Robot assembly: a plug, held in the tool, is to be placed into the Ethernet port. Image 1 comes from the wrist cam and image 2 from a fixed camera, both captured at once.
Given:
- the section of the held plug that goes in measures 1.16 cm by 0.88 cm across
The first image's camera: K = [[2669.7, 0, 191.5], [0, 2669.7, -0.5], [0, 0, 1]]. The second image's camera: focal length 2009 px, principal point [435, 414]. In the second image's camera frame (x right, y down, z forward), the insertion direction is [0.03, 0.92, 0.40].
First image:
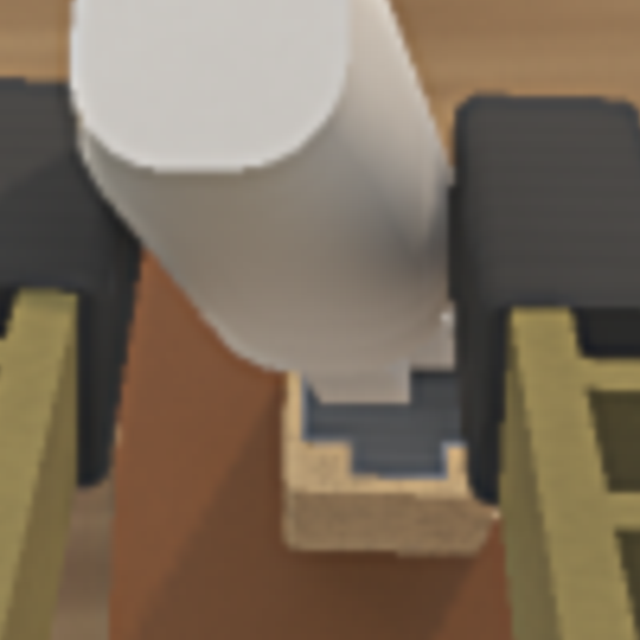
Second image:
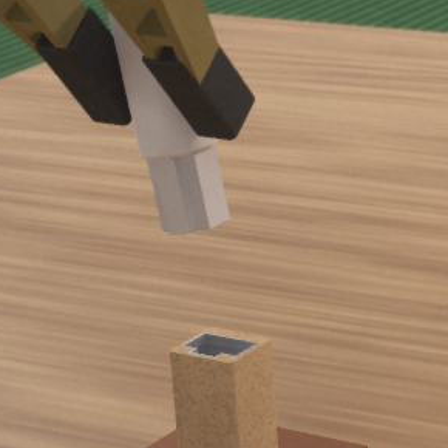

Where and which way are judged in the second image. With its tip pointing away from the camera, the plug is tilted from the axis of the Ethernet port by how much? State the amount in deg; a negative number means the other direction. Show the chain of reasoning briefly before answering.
If it were straight, the plug would be seen about 72° from end-on
It's seen about 79° from end-on
Its tail end leans 79 - 72 = 7° further from the camera, so its tip points nearer to the camera
Answer: -7
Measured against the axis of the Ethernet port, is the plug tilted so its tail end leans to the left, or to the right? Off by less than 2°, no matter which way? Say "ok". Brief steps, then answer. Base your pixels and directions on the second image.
Tip at [196, 226]
20 mm back along its center line: [174, 124]
If it were straight, that would be at [188, 124]
The difference has a component of 14.2 px to the left
At about 5.33 px/mm, that's 14.2 / 5.33 = 2.7 mm
Its tail end leans asin(2.7 / 20) = 8° that way, so its tip points to the right
Answer: Left
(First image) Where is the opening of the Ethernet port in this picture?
[400, 385]
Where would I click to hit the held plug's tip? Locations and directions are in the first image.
[368, 311]
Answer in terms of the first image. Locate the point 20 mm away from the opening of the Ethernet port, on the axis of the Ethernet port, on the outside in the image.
[415, 316]
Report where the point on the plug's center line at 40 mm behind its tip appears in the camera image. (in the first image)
[245, 97]
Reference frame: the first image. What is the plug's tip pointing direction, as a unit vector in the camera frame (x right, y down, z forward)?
[0.20, 0.35, 0.92]
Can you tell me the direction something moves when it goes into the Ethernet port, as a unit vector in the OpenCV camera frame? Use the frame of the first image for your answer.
[0.03, 0.34, 0.94]
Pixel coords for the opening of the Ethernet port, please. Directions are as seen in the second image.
[220, 344]
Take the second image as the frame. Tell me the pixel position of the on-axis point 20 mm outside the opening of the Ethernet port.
[213, 248]
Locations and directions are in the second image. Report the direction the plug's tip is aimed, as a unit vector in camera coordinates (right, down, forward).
[0.17, 0.94, 0.31]
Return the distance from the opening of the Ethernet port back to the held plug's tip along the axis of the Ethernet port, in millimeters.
24.3 mm
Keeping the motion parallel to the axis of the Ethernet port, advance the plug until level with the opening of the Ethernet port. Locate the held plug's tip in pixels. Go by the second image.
[205, 343]
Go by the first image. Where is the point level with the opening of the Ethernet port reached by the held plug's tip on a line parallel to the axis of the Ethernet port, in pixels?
[355, 395]
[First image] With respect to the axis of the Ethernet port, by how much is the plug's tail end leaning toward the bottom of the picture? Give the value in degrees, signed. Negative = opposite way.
-1
